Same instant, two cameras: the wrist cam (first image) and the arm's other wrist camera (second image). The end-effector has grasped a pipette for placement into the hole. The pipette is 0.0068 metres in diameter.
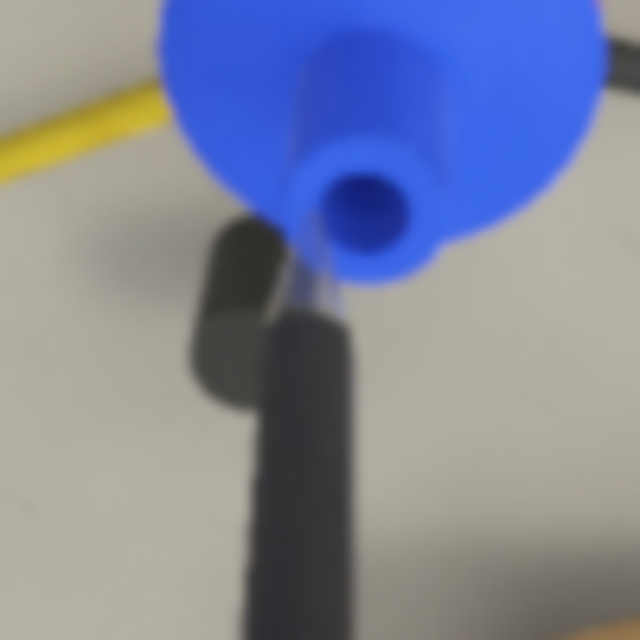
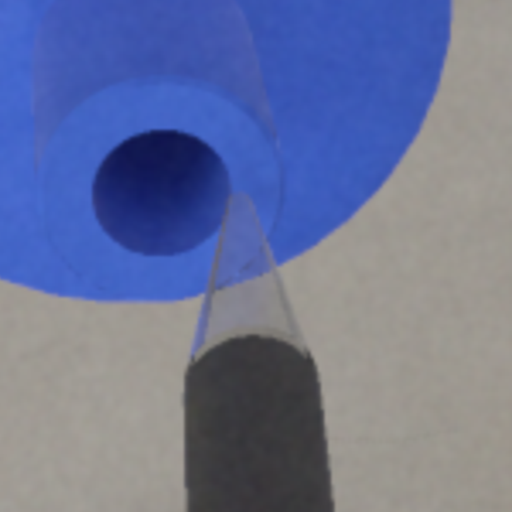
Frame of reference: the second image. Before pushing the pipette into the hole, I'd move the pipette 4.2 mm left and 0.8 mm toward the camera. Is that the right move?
No. Tilt the pipette's tail end 4° right and 3° toward the camera, pivoting on its leading end. Then make that move, and push it straight in.
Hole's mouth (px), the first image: (364, 213)
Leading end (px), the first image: (311, 215)
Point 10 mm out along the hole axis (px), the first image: (358, 281)
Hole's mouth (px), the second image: (161, 193)
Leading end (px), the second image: (239, 202)
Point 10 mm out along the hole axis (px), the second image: (172, 272)
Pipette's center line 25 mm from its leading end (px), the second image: (256, 450)
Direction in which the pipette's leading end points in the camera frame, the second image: [-0.07, -0.39, 0.92]
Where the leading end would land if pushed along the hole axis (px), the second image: (237, 192)
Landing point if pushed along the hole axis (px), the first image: (312, 207)
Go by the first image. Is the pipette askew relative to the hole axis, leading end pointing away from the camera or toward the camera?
Away
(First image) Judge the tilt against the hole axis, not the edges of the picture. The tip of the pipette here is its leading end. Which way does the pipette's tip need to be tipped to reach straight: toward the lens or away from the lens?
Toward the lens, by 3°.
